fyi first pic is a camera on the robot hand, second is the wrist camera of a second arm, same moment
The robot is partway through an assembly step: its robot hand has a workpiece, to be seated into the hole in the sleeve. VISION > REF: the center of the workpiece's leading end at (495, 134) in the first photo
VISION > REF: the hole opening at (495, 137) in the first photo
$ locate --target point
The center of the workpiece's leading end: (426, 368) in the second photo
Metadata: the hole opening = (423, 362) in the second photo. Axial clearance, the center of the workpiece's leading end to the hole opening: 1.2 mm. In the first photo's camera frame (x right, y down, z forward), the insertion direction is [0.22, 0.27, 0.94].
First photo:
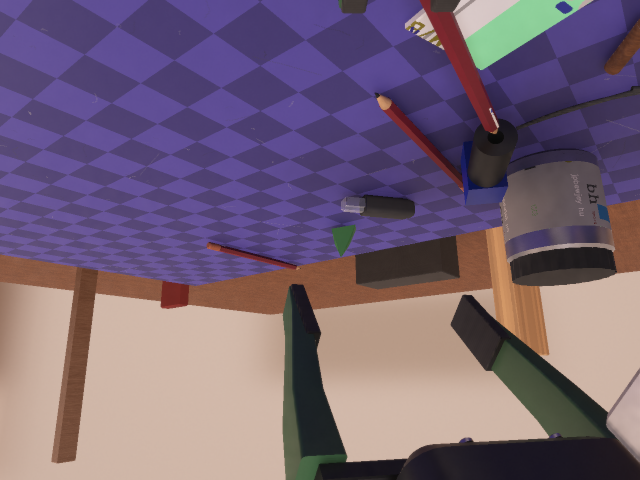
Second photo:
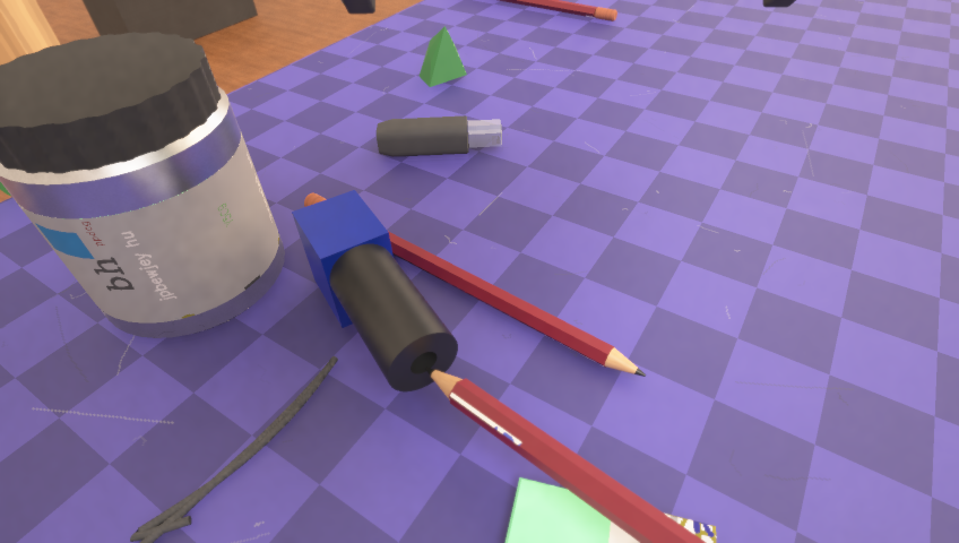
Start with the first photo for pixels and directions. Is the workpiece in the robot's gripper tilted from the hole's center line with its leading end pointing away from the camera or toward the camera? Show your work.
Leading end at (495, 134)
50 mm back along its center line: (473, 86)
If it were straight, that would be at (513, 70)
The difference has a component of 18.4 px toward the camera
At about 2.35 px/mm, that's 18.4 / 2.35 = 7.8 mm
Its back end leans asin(7.8 / 50) = 9° that way, so its leading end points away from the camera
Final answer: Away
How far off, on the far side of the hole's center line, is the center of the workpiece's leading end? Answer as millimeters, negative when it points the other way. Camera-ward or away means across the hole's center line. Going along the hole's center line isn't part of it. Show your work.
The first photo: leading end at (495, 134), hole at (495, 137)
The second photo: leading end at (426, 368), hole at (423, 362)
Let g be the gap along the axis, d the offset away from the first photo's camera, and s the offset to the right in the first photo
s ≈ -0.3 mm
In the first photo it looks 1.4 mm out along the axis: 0.47 g + 0.88 d = 1.4
In the second photo it looks 1.5 mm out along the axis: 0.82 g + 0.47 d - 0.32 s = 1.5
Solving: g = 1.2 mm, d = 1.0 mm
Final answer: 1.0
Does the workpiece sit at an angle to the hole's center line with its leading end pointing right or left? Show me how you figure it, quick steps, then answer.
Leading end at (495, 134)
50 mm back along its center line: (473, 86)
If it were straight, that would be at (513, 70)
The difference has a component of 34.2 px left
At about 2.73 px/mm, that's 34.2 / 2.73 = 12.5 mm
Its back end leans asin(12.5 / 50) = 14° that way, so its leading end points right
Final answer: Right
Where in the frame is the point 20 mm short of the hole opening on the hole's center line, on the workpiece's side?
(501, 115)
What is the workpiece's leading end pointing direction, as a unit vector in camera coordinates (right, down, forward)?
[0.49, 0.17, 0.85]
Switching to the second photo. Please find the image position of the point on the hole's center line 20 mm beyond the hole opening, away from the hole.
(464, 422)
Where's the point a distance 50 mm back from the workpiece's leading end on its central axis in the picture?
(597, 489)
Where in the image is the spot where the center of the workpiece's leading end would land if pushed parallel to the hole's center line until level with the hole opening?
(424, 365)
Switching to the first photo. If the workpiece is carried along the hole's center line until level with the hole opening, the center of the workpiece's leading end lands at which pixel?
(495, 135)
